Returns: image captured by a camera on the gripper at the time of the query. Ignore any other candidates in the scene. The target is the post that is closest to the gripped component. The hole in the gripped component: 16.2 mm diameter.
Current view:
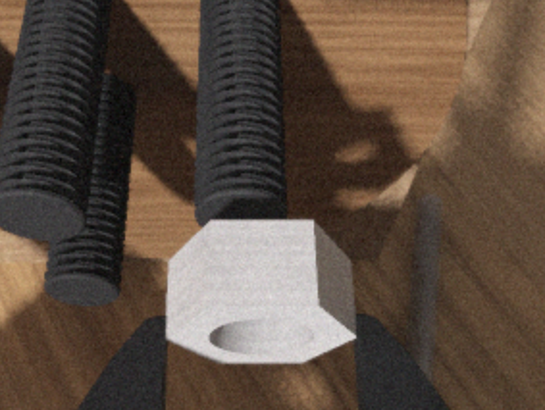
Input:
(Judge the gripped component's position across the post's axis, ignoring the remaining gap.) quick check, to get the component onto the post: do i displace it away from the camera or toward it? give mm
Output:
toward the camera, 1.3 mm

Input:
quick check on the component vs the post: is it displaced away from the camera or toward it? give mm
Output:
away from the camera, 1.3 mm

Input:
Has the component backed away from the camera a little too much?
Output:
Yes

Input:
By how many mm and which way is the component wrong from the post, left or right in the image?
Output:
3.0 mm right

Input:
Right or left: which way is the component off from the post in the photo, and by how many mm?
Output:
Right, 3.0 mm

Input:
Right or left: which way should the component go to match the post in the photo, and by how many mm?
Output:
Left, 3.0 mm
